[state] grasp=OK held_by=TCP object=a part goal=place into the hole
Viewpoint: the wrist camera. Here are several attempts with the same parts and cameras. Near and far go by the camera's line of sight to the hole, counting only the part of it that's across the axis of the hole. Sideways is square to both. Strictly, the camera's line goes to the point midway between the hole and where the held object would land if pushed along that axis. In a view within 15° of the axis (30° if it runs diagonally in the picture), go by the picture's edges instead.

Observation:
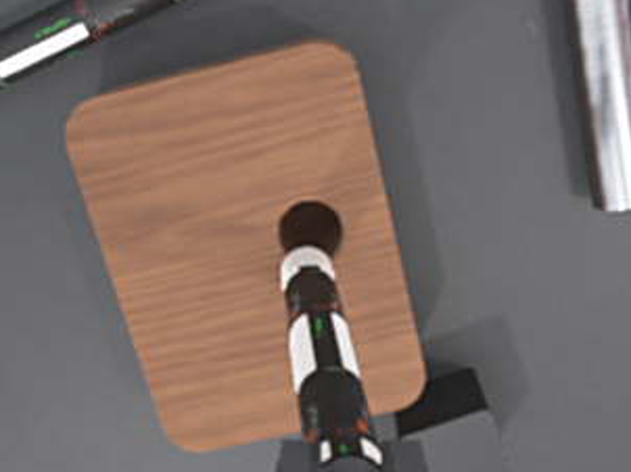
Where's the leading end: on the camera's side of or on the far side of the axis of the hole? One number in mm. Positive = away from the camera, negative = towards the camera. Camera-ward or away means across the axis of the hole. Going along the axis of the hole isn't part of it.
10.1

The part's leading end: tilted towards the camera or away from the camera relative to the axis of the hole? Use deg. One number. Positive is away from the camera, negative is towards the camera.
-4
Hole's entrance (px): (310, 233)
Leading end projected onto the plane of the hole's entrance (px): (306, 265)

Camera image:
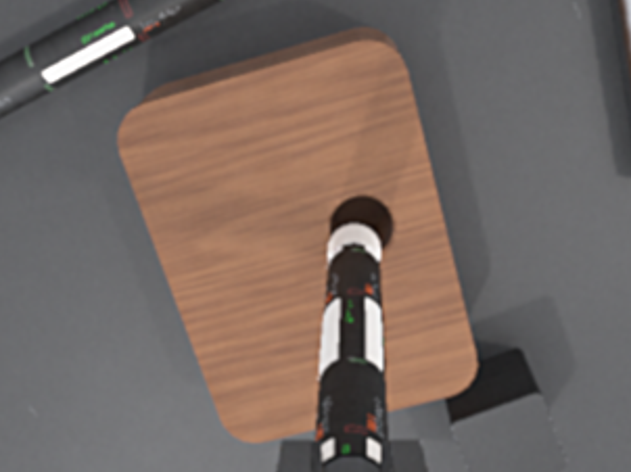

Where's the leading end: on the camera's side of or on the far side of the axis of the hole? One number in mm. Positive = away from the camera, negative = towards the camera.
2.9

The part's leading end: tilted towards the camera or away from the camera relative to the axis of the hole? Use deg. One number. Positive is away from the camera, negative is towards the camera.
-4
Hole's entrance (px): (361, 227)
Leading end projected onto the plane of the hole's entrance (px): (353, 237)

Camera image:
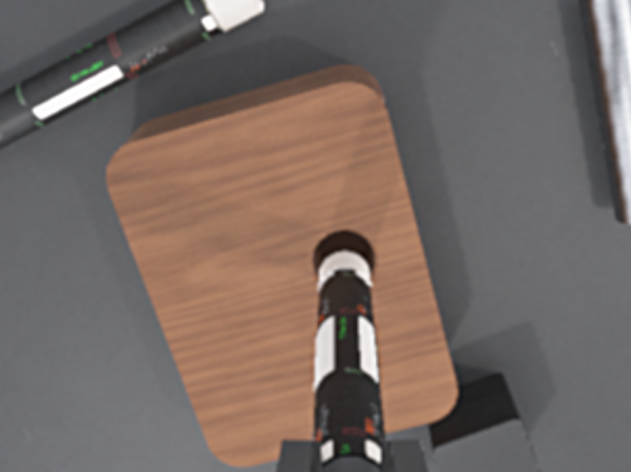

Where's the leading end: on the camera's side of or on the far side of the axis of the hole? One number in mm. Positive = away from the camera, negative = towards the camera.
0.0

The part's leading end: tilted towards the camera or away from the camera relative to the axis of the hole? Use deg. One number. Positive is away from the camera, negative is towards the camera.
0
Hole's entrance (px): (344, 261)
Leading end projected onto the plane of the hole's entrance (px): (344, 261)

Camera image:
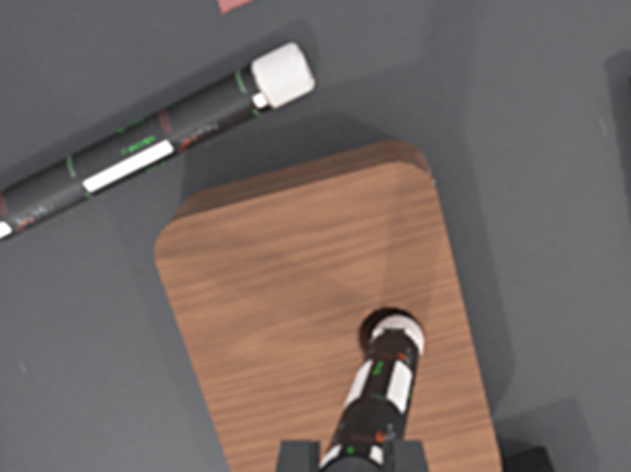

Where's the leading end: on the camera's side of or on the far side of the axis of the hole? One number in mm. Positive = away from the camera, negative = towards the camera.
-0.6

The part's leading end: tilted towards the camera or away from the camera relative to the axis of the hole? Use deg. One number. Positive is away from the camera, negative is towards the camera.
8
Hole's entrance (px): (389, 337)
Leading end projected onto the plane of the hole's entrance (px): (397, 334)

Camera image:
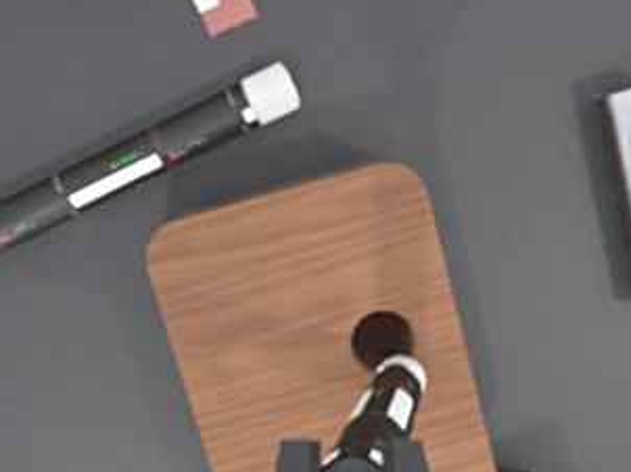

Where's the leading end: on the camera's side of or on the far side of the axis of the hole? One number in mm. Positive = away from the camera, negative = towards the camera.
12.3

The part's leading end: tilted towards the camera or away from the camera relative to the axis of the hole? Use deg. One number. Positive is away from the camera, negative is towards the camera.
9
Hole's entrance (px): (382, 341)
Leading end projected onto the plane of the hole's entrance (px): (398, 376)

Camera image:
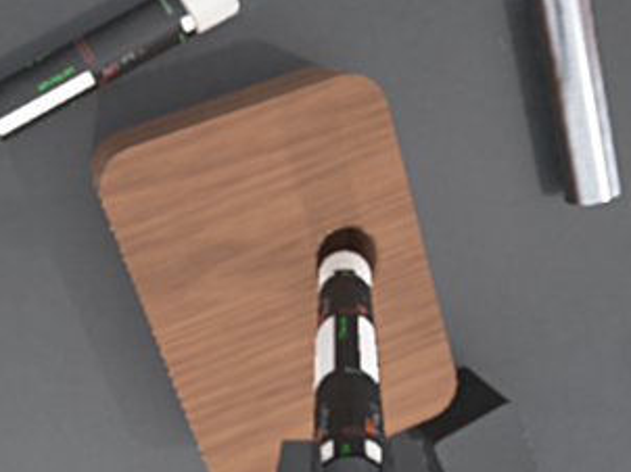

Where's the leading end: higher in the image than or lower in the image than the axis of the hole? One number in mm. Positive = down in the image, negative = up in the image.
3.1

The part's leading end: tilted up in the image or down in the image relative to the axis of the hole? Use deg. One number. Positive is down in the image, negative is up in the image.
-4
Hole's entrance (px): (347, 258)
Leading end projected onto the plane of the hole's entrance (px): (338, 269)
